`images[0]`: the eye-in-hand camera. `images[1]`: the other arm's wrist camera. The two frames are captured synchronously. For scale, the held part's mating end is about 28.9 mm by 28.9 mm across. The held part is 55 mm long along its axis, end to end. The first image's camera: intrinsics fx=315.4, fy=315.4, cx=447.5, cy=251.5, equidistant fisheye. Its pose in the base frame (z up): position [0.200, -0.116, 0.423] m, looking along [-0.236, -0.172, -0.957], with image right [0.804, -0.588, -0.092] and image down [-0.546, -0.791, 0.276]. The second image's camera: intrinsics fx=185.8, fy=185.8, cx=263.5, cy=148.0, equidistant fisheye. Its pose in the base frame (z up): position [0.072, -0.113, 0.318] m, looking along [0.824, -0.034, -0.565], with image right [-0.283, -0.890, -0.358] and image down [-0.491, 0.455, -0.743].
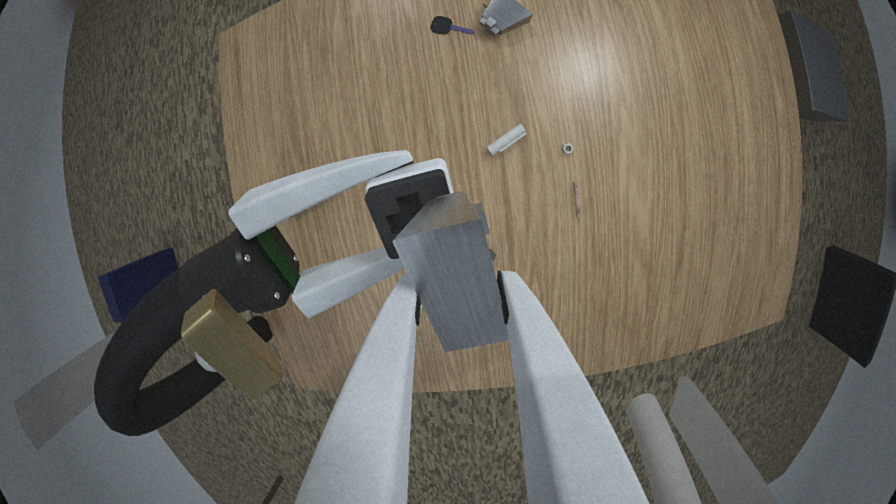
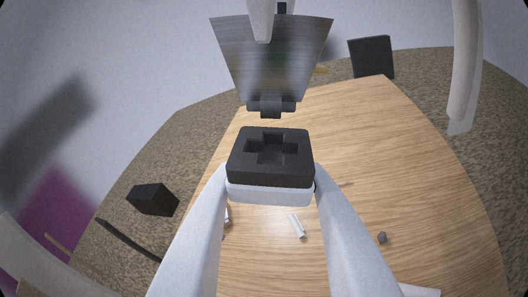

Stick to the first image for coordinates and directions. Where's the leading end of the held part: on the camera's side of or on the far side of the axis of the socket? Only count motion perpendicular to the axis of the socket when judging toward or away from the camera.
Camera's side
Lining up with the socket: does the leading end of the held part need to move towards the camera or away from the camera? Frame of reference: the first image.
Away
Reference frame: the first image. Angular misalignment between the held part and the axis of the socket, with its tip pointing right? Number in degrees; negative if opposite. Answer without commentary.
3
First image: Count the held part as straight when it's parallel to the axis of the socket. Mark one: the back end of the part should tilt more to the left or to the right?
right
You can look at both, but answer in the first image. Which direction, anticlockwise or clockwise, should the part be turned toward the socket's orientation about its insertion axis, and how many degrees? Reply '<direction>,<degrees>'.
clockwise,2
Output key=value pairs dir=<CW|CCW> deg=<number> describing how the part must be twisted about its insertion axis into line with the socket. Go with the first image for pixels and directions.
dir=CW deg=2
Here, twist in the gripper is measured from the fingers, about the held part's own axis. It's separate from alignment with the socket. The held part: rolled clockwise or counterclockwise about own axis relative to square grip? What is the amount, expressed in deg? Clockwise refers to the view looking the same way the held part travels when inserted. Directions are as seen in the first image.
Counterclockwise, 15°
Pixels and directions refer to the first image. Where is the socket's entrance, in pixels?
(414, 220)
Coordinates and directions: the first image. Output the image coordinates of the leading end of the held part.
(456, 218)
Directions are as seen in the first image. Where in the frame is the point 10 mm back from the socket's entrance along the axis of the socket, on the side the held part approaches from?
(413, 229)
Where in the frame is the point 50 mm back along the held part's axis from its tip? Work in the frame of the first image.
(459, 288)
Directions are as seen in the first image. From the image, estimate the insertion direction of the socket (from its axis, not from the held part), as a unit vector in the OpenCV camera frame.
[-0.06, -0.58, 0.81]
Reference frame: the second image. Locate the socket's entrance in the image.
(272, 146)
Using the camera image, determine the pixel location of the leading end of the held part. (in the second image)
(271, 108)
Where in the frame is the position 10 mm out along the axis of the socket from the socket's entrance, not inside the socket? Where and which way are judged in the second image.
(272, 130)
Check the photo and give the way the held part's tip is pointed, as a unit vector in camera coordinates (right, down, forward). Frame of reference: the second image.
[0.01, 0.78, 0.62]
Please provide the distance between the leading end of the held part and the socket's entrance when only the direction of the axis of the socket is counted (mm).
13 mm
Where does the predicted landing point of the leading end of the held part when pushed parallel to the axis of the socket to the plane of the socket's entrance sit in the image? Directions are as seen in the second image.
(270, 126)
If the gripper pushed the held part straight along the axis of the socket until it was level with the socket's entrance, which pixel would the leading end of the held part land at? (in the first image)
(454, 206)
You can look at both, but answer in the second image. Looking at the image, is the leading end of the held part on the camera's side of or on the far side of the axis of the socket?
Far side
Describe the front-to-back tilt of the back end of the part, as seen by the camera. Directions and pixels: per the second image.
Leaning toward the camera
